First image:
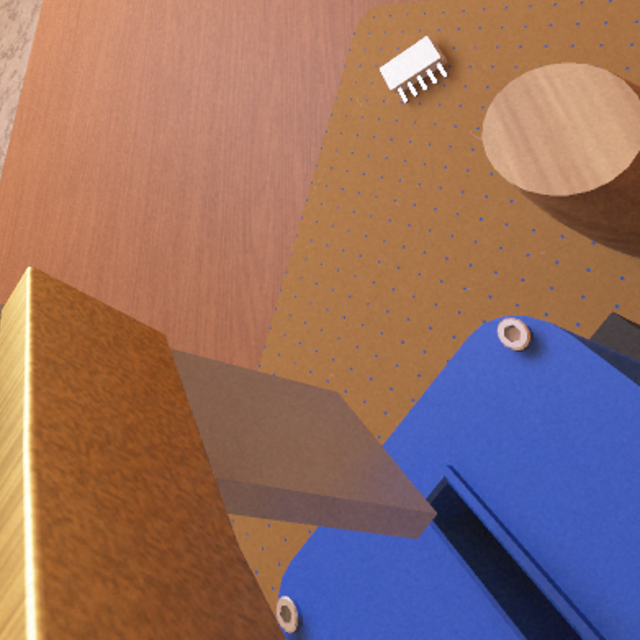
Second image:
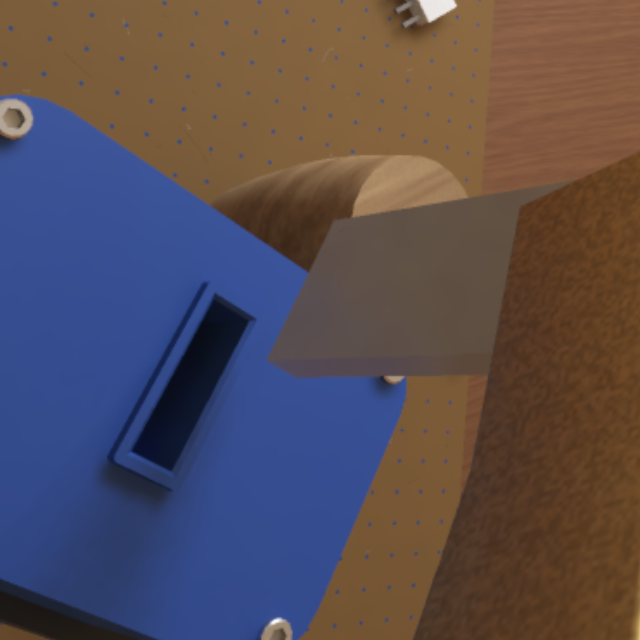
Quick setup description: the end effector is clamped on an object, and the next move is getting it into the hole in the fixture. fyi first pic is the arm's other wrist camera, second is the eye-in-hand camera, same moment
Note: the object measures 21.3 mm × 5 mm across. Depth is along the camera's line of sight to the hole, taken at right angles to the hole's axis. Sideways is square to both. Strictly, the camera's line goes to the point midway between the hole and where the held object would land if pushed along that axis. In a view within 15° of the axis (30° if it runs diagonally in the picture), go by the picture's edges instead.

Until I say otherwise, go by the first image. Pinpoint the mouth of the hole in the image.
[494, 570]

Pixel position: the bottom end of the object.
[374, 459]

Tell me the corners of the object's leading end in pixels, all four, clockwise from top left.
[338, 392], [438, 513], [418, 539], [322, 414]

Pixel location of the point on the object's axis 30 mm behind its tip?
[238, 431]

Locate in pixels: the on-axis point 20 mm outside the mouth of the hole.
[414, 559]

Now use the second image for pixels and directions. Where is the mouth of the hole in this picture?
[195, 383]

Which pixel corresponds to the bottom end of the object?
[314, 297]

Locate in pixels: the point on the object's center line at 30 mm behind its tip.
[460, 283]

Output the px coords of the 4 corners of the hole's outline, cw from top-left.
[215, 298], [251, 321], [173, 472], [133, 452]

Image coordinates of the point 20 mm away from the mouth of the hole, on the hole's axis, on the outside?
[278, 383]

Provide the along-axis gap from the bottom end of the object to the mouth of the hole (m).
0.0148 m

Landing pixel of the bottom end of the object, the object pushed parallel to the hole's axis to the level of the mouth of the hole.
[254, 301]

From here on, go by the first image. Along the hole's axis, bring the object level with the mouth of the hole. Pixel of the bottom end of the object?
[429, 471]

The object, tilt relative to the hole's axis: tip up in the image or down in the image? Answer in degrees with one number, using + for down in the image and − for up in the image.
-0.6

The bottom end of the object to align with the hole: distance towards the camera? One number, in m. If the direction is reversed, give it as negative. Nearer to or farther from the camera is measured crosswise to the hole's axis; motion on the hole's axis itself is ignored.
0.0081

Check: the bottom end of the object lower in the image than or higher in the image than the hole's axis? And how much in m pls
higher, 0.0115 m

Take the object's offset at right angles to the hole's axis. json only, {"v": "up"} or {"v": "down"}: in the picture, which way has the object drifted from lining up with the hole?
{"v": "up"}
